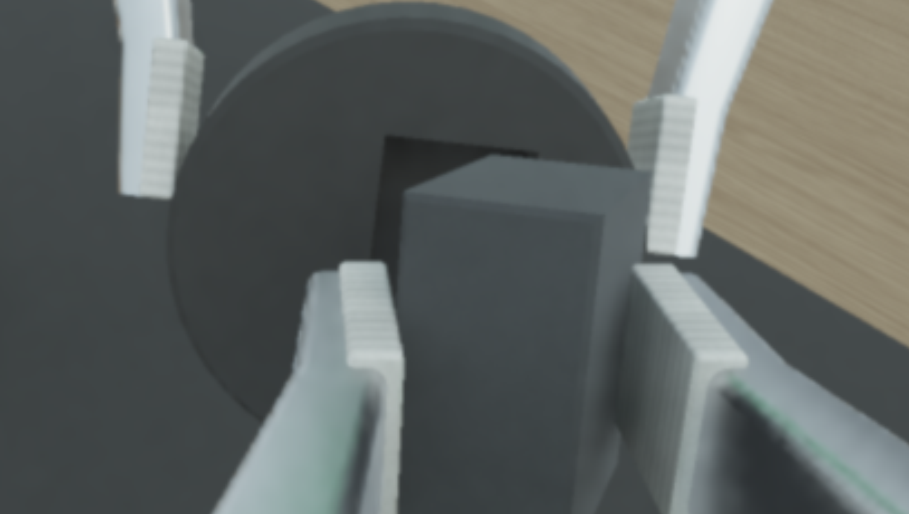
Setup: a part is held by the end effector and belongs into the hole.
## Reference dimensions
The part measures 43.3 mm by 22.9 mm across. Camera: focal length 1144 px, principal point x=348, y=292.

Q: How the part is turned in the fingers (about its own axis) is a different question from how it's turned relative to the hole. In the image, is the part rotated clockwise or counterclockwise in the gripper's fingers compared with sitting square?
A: clockwise
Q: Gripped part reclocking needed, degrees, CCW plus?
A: +2°
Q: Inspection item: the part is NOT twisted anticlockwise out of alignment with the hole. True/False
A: False
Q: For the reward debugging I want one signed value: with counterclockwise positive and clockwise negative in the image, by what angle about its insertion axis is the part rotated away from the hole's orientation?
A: 5°
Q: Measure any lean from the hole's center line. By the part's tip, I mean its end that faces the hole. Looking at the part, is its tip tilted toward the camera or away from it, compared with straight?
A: away
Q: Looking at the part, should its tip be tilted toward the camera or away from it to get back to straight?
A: toward
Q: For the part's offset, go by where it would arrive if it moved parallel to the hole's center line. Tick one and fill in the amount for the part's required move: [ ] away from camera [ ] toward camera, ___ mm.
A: Away from camera, 2.6 mm
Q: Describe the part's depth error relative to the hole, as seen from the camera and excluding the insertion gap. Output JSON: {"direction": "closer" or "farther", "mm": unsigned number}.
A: {"direction": "closer", "mm": 2.6}
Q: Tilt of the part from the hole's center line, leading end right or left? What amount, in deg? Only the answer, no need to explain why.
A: 17° right
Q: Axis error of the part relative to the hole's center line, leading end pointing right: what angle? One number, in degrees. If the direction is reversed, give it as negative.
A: 17
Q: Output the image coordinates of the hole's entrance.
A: x=443, y=271
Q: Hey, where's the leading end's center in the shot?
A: x=556, y=309
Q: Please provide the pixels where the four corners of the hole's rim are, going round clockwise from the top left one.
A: x=384, y=134, x=539, y=151, x=496, y=397, x=355, y=381
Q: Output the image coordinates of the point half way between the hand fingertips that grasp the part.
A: x=501, y=342
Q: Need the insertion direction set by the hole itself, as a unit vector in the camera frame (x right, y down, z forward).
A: [0.04, -0.39, 0.92]
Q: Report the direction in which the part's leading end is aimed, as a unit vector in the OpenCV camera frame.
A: [0.37, -0.21, 0.90]
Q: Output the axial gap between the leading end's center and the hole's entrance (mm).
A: 30.5
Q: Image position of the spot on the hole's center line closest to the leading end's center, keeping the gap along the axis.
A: x=451, y=347
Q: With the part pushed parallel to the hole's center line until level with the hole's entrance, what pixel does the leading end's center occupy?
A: x=532, y=238
